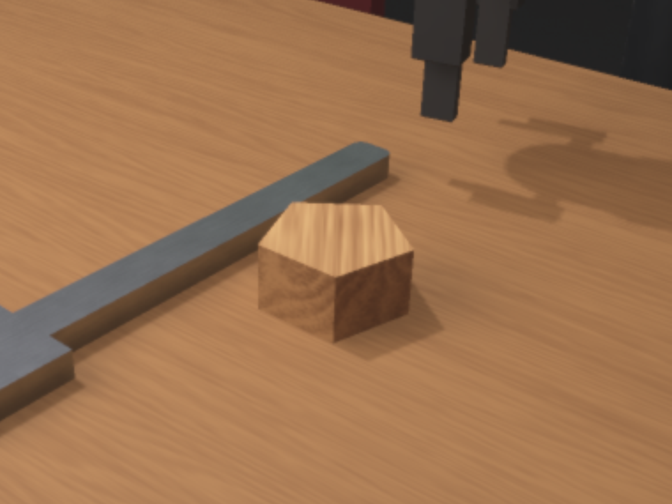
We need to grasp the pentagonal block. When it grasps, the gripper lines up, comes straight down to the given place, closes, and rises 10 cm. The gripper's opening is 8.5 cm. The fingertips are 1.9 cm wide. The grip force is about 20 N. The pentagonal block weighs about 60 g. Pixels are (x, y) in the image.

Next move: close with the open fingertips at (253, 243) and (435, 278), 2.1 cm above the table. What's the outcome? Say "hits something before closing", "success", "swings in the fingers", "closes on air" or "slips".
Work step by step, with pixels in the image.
Way in: clear.
The fingers overlap it by 1.3 cm from their tips.
Width at the pads: 6.3 cm
Once gripped, the pads press on it head-on.
Weight: about 60 g
Center of mass: (334, 266), 0.2 cm horizontally from the middle of where it's gripped
The pads can hold that.
Answer: success
